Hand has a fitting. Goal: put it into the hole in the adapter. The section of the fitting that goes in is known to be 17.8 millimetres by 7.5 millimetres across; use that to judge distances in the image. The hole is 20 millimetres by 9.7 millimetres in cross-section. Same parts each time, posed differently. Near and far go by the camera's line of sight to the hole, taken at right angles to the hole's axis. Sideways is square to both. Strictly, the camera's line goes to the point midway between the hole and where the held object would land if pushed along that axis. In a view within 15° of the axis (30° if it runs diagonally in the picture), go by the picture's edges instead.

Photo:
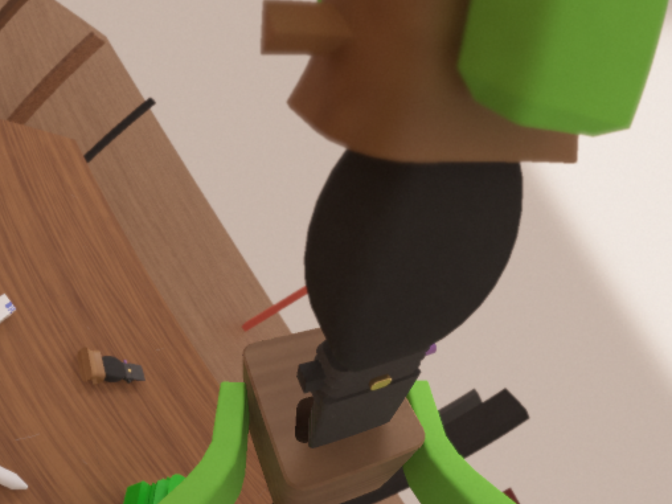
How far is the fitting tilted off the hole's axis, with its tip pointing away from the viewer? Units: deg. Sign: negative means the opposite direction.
0

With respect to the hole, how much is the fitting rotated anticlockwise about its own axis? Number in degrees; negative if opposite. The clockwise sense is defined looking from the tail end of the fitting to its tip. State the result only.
0

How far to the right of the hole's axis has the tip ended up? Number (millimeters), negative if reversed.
2.3

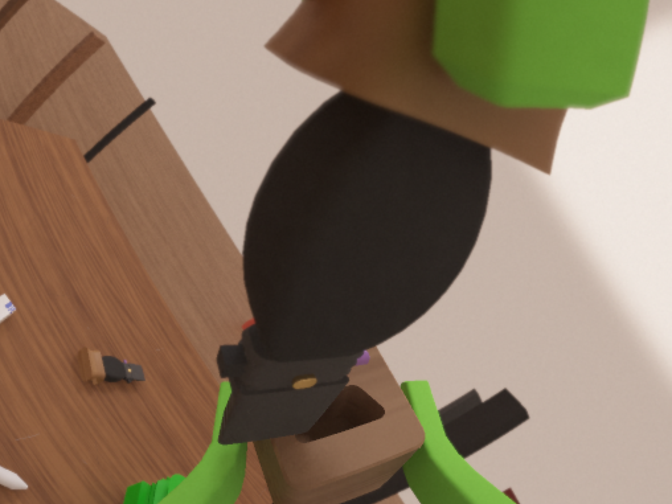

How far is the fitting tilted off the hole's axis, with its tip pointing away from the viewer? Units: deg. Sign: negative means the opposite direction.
-5

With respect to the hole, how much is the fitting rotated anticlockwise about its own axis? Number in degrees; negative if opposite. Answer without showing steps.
-1

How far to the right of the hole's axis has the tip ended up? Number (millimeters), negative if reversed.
-13.9

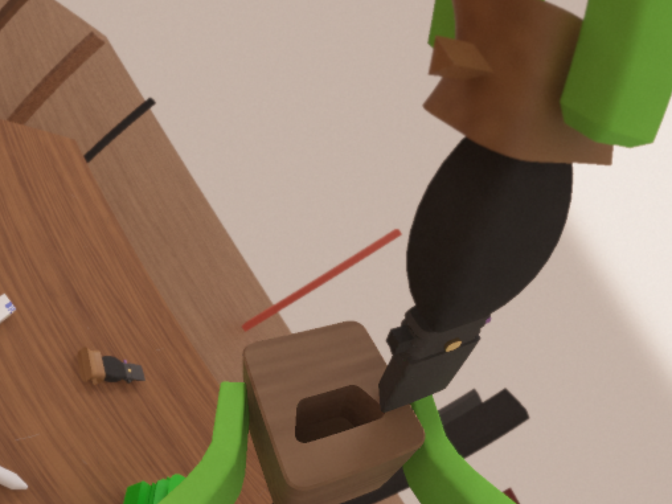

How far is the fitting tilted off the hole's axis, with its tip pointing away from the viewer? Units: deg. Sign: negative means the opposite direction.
0

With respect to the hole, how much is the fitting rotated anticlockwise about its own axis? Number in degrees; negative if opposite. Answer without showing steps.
0

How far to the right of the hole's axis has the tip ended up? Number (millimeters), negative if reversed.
11.5

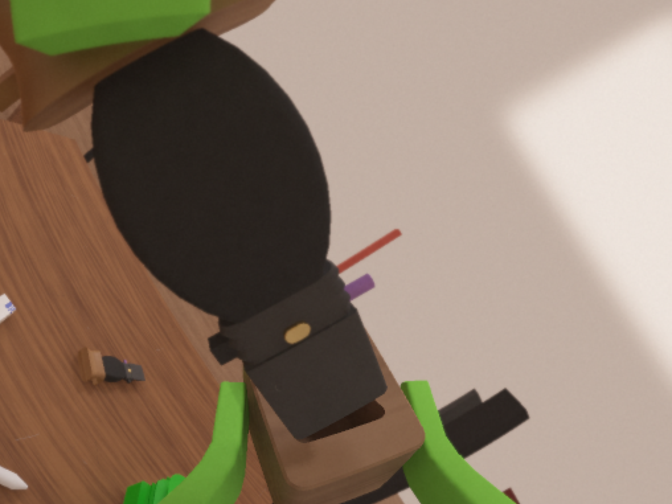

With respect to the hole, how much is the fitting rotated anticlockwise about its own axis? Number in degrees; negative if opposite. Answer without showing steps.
0

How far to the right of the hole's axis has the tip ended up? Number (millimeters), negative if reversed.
-0.5

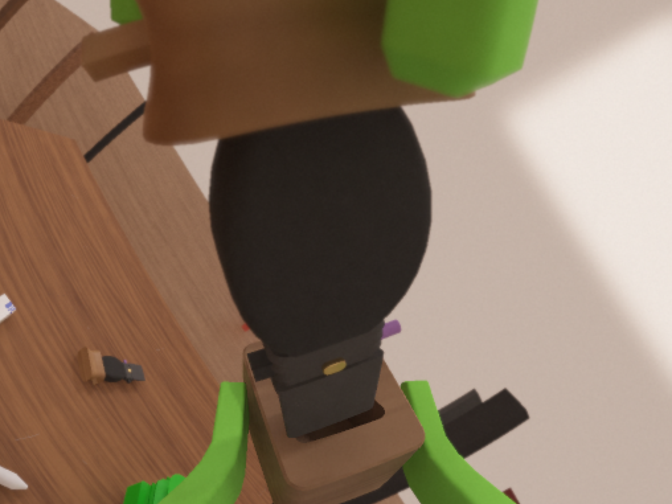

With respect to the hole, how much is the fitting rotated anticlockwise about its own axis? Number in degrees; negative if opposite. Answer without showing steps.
0

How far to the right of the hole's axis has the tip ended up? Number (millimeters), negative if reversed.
-2.1

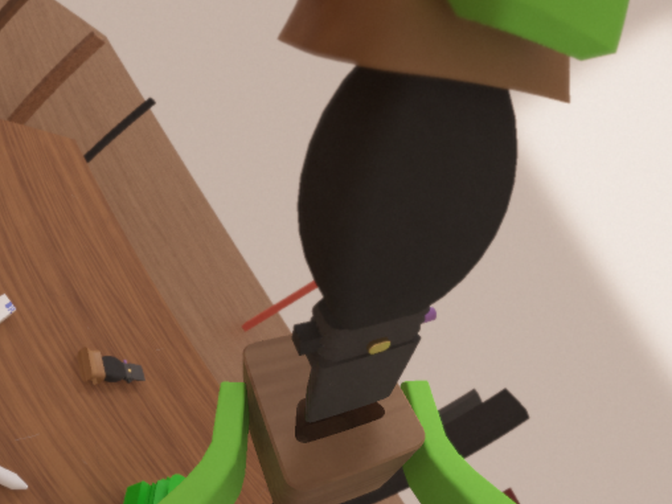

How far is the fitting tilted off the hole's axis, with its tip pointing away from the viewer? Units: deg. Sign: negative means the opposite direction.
0

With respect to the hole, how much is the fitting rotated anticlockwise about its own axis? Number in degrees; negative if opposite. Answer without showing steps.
0

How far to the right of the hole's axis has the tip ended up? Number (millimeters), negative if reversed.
0.0

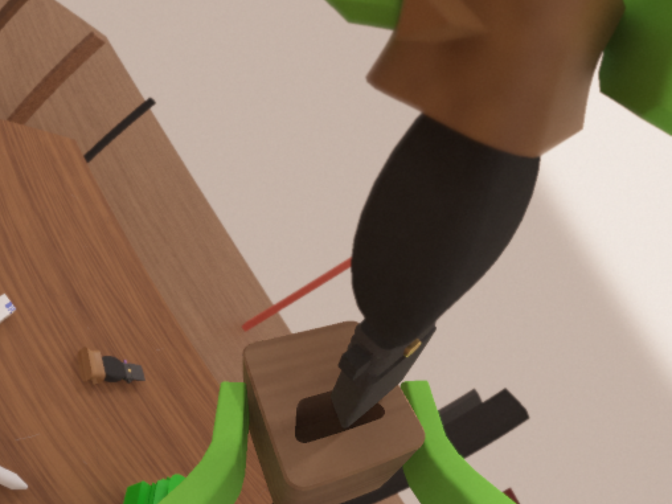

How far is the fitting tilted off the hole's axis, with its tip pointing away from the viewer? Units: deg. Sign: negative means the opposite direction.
2

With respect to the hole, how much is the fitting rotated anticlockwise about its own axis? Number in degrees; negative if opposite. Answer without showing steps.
20

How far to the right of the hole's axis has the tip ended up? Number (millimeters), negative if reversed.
3.5

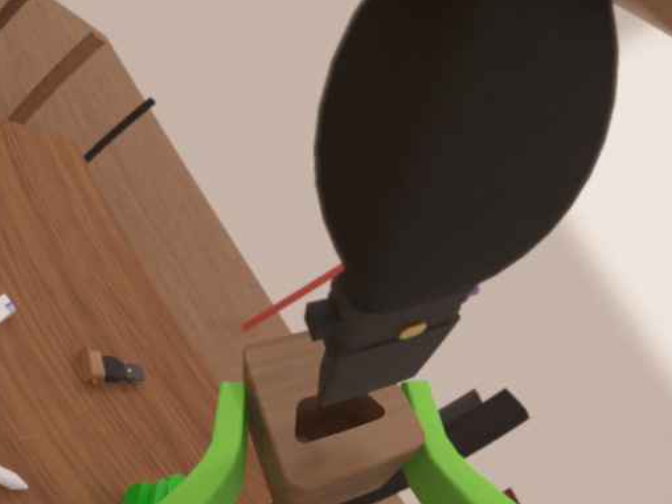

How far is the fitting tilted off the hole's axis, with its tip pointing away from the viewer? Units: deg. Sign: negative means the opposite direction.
9

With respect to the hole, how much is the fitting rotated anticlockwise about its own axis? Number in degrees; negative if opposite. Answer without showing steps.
-1

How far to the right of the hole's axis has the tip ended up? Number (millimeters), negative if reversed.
1.7
